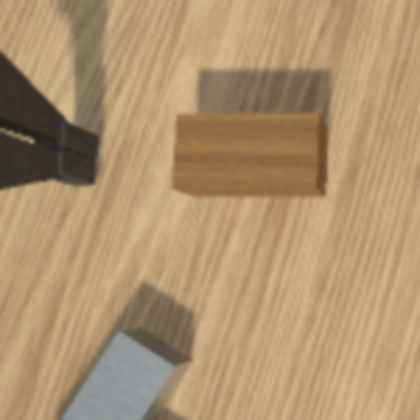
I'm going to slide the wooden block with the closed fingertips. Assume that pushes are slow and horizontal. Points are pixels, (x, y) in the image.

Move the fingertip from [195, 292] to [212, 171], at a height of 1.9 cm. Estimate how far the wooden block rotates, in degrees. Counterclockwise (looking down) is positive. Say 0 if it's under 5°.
-28
